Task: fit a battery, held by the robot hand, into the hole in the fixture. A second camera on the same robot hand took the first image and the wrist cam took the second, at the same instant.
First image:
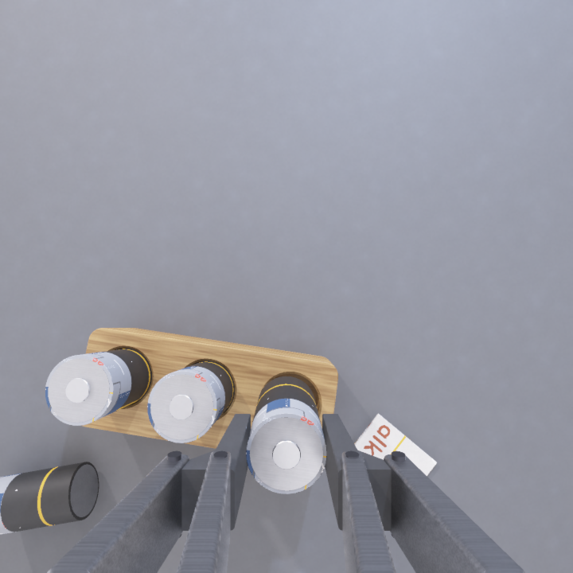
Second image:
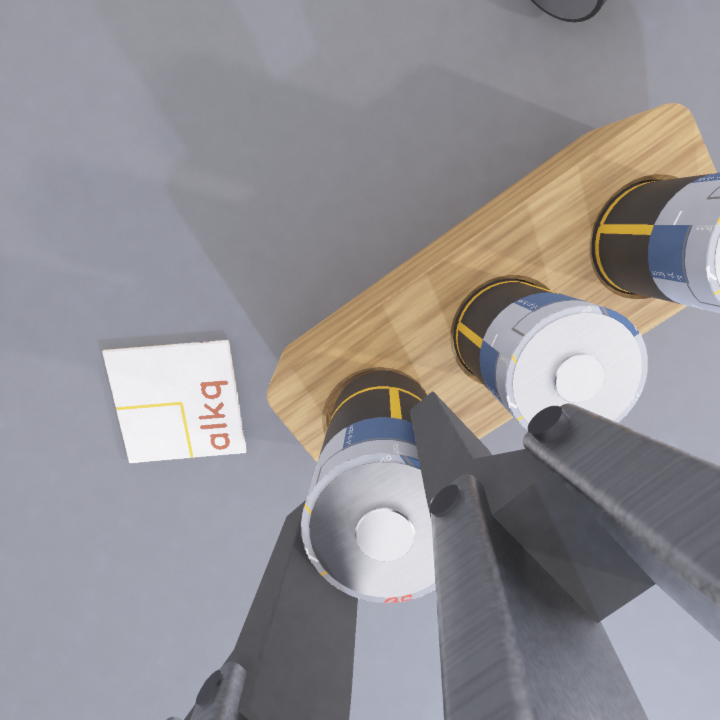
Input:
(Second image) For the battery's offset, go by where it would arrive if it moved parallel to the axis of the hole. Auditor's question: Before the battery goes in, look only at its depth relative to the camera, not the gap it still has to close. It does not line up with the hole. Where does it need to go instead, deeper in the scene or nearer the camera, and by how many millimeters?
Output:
Deeper in the scene, 1.0 mm
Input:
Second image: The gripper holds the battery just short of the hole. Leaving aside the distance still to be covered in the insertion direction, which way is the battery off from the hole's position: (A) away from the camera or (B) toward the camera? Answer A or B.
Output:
B
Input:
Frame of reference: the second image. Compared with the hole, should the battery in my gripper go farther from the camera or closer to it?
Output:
It should go farther from the camera.
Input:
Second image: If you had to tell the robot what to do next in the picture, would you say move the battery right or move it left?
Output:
I'd say move it left.
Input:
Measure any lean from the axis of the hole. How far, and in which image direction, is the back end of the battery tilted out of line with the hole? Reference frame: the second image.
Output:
5° to the left
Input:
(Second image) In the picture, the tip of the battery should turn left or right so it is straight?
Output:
left
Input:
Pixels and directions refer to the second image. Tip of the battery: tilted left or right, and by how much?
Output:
Right by 5°
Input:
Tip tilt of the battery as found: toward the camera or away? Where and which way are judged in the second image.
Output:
As found, the tip is tilted 4° away from the camera.
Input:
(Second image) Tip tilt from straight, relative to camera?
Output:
4° away from the camera.
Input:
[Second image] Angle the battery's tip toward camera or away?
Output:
toward
